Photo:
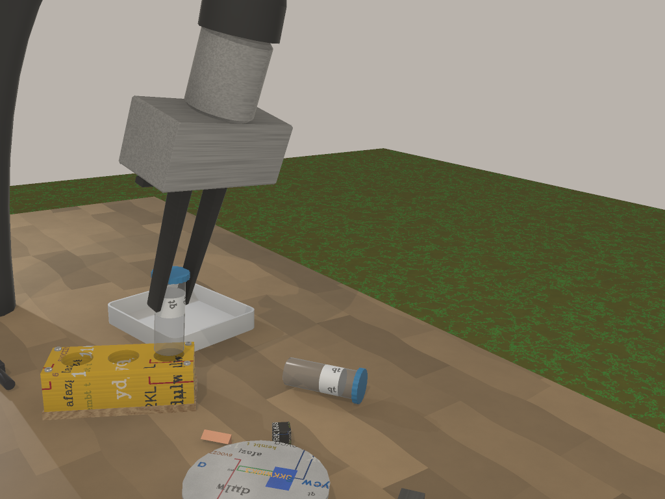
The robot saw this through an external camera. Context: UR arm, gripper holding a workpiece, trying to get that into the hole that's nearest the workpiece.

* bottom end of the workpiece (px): (169, 349)
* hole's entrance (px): (169, 354)
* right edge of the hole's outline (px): (184, 353)
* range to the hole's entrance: 66.5 cm
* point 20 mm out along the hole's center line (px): (168, 335)
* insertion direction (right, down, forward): [-0.04, 0.95, 0.30]
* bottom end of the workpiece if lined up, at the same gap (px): (168, 349)
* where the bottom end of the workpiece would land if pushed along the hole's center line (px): (169, 354)

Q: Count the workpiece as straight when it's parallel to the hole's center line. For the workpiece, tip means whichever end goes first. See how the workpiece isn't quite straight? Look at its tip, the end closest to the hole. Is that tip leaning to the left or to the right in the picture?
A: Left

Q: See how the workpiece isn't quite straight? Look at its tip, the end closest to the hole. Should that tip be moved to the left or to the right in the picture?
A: Right

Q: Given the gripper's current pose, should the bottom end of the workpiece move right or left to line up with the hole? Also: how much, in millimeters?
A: 0.2 mm left
